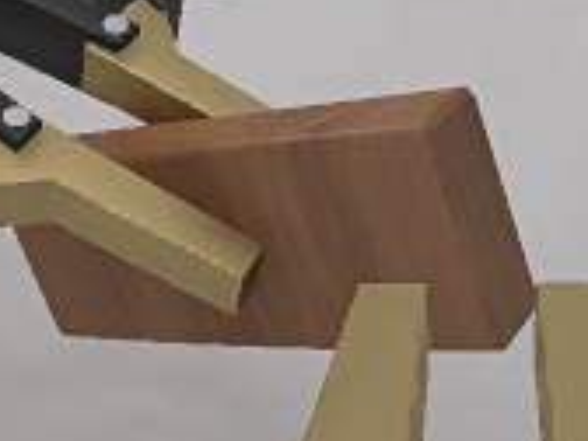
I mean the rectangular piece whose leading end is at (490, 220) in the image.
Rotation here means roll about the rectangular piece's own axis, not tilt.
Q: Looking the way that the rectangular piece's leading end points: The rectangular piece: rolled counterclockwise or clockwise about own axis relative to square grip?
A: counterclockwise
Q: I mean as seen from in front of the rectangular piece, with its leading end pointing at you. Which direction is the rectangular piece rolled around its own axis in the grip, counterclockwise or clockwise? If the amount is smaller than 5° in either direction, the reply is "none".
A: clockwise
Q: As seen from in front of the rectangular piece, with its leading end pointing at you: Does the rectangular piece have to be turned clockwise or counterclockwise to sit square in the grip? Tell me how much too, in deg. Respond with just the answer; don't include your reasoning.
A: 11.8° counterclockwise
